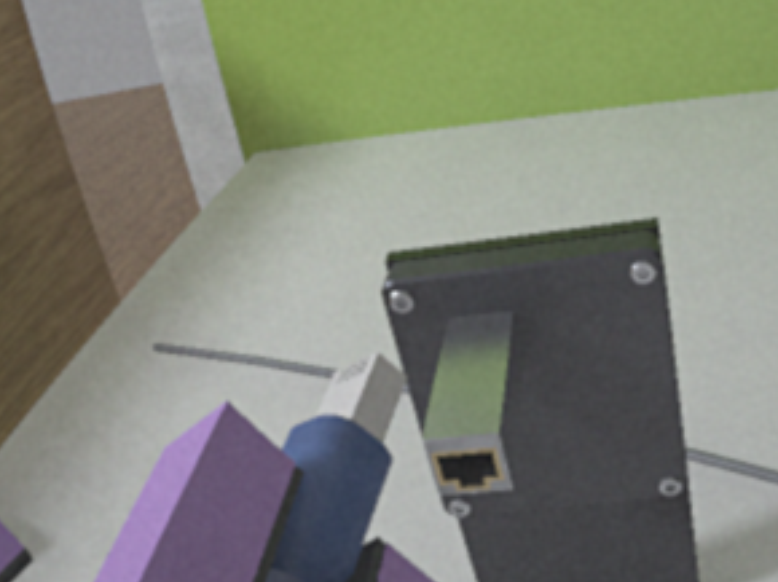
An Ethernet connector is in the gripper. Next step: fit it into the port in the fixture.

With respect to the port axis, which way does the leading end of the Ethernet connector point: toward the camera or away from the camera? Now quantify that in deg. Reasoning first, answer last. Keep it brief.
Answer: If it were straight, the Ethernet connector would be seen about 37° from end-on
It's seen about 55° from end-on
Its back end leans 55 - 37 = 18° away from the camera, so its leading end points toward the camera
So: Toward, 18 degrees
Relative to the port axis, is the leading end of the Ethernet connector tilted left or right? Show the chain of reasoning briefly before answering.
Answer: Leading end at (370, 373)
30 mm back along its center line: (309, 523)
If it were straight, that would be at (332, 492)
The difference has a component of 19.9 px left
At about 6.88 px/mm, that's 19.9 / 6.88 = 2.9 mm
Its back end leans asin(2.9 / 30) = 6° that way, so its leading end points right
So: Right
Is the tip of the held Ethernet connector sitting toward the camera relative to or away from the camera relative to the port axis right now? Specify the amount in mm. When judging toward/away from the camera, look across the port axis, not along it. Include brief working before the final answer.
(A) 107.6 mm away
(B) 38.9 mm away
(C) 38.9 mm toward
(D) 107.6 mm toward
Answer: Leading end at (370, 373), port at (467, 466)
Gap along the axis ≈ 27.6 mm
Pushed straight in, it lands at (398, 290)
Its miss has a component of 155.3 px toward the camera
Scale that way ≈ 3.99 px/mm
Offset = 155.3 / 3.99 = 38.9 mm
So: C
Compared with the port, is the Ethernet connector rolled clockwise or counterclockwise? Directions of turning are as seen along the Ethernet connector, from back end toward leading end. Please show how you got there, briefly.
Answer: Across its leading end, its midline runs from (351, 357) to (389, 388)
Matched to the port, that would run from (362, 355) to (378, 390)
So it's rolled about 30° counterclockwise
So: Counterclockwise
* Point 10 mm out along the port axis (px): (462, 497)
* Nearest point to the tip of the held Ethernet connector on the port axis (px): (453, 558)
